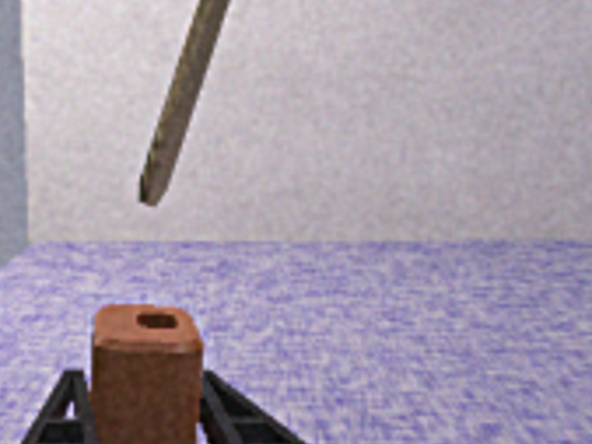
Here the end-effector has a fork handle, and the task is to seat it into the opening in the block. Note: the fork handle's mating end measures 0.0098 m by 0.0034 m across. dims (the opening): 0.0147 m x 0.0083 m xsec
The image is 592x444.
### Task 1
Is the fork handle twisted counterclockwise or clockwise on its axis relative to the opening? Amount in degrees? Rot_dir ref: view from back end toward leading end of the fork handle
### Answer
Unclear from this view: probably between 50° clockwise and 17° clockwise. A closer look or another angle would help.
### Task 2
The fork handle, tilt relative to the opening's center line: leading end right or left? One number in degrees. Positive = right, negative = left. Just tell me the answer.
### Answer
-15
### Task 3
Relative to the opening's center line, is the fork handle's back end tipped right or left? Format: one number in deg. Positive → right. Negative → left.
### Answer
15
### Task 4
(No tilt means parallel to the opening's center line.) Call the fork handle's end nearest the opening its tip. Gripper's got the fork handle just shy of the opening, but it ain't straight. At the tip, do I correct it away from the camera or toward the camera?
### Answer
Away
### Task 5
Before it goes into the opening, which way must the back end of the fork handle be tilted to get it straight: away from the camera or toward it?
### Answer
The back end must be tilted 8° toward the camera.
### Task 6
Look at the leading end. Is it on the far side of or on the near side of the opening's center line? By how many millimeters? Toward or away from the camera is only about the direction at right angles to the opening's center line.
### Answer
Unclear from this view: somewhere between 11 mm to the near side and 2 mm to the far side. I'd look again from closer, or from another side.
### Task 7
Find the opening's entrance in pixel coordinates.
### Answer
(157, 320)
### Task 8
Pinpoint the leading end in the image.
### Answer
(146, 204)
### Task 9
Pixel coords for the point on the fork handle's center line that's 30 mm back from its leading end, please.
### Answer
(198, 50)
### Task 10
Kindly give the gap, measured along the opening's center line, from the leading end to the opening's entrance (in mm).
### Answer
24 mm
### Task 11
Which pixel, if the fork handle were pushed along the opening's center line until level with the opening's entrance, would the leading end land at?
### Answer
(140, 322)
